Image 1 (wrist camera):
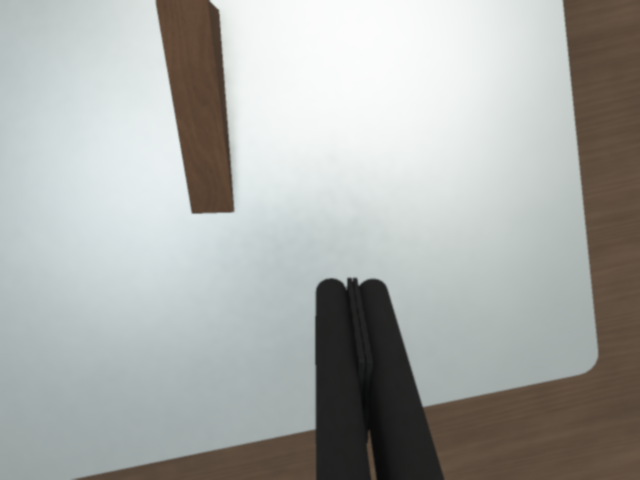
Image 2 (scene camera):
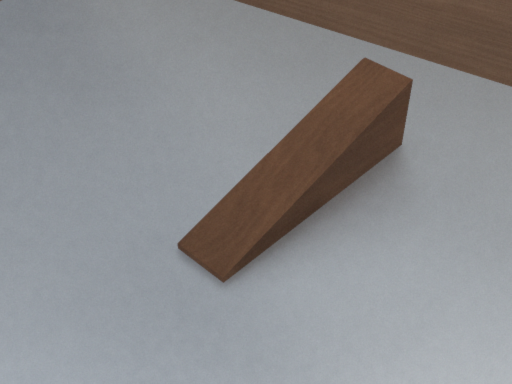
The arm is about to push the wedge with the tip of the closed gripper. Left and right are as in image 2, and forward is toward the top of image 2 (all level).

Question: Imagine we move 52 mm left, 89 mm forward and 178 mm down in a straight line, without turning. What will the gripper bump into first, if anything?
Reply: Nothing
